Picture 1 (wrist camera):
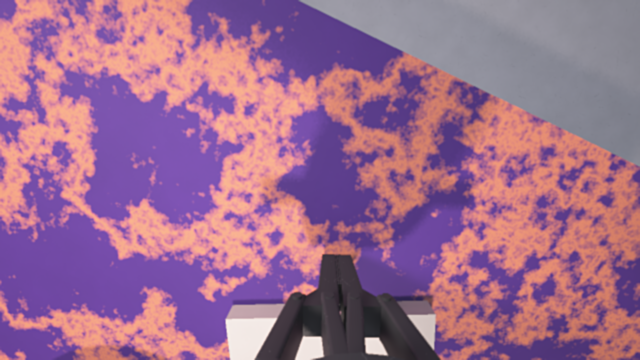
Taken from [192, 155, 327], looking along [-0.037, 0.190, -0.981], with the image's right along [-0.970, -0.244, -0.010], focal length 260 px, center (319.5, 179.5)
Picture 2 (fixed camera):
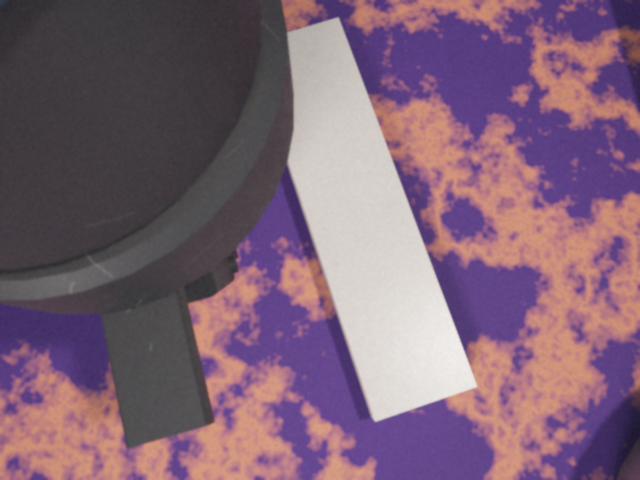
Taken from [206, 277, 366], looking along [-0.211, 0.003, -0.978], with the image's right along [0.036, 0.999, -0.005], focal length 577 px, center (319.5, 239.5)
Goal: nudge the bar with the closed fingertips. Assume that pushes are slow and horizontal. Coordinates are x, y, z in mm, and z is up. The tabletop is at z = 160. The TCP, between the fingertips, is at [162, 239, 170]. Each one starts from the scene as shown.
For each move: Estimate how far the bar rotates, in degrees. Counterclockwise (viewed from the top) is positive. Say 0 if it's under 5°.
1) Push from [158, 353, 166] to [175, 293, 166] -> -22
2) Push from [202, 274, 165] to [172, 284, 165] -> 10
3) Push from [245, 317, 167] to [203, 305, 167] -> 0
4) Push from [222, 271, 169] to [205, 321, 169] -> 27
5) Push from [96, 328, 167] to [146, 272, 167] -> 29
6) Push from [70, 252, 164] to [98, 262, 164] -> 0
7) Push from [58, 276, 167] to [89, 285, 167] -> 0
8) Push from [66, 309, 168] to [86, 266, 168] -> 18
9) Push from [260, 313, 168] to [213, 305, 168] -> 0
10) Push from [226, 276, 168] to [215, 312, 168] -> 19
